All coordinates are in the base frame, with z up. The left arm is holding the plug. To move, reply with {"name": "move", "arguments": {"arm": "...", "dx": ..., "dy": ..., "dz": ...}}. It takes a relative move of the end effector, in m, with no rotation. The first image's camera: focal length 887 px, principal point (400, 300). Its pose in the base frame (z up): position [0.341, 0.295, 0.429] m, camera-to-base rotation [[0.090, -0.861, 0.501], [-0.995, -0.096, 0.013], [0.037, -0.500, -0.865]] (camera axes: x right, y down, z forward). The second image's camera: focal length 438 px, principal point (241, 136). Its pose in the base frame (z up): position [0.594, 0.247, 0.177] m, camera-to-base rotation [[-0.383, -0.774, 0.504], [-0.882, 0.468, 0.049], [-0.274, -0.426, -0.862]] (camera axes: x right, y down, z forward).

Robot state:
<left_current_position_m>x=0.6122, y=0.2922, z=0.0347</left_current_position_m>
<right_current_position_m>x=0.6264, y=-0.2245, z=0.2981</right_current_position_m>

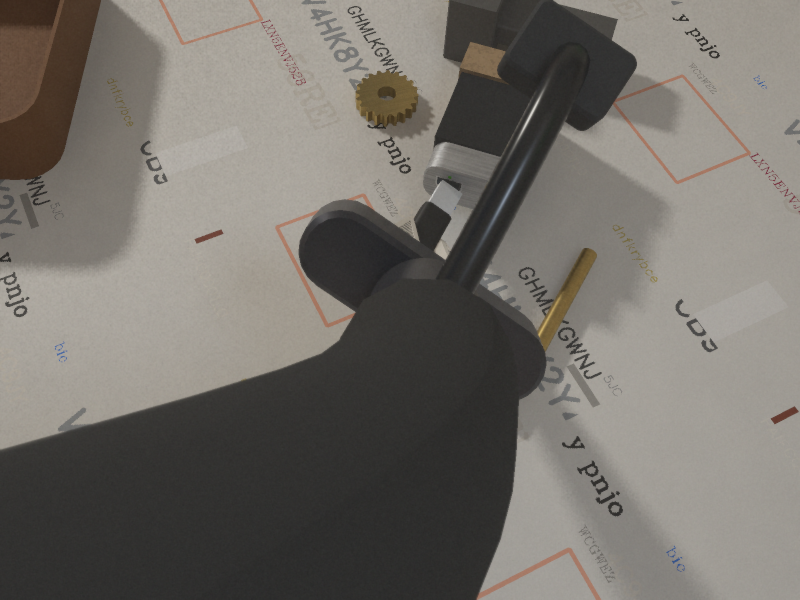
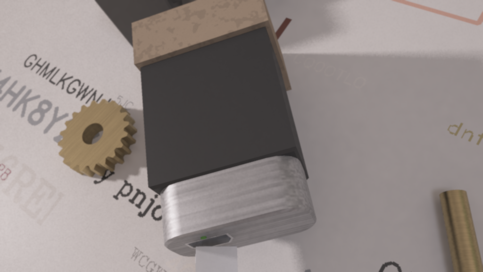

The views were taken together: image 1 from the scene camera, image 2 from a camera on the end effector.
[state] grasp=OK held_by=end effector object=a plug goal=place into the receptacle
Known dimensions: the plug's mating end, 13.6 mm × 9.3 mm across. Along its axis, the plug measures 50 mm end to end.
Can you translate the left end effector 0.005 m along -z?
{"name": "move", "arguments": {"arm": "left", "dx": 0.0000, "dy": 0.0000, "dz": -0.0050}}
